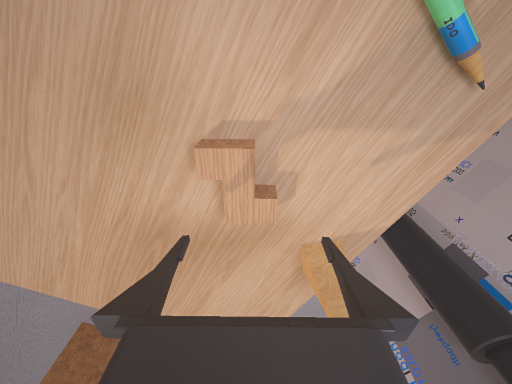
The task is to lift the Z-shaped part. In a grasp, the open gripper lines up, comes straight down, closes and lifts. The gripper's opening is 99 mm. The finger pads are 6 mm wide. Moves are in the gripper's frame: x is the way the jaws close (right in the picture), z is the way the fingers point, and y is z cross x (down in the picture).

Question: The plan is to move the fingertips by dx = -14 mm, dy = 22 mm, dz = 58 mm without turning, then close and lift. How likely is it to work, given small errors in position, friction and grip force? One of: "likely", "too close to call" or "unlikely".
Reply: unlikely
